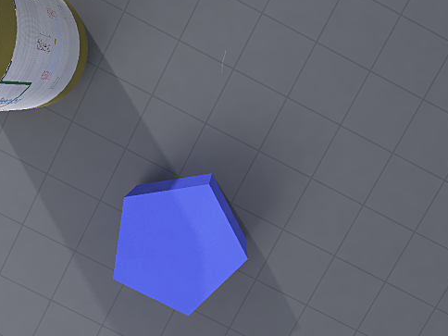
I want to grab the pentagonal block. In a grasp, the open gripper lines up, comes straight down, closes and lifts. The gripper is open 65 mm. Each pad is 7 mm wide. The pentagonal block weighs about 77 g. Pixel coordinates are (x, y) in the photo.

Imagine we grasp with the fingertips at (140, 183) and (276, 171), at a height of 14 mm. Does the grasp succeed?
No.
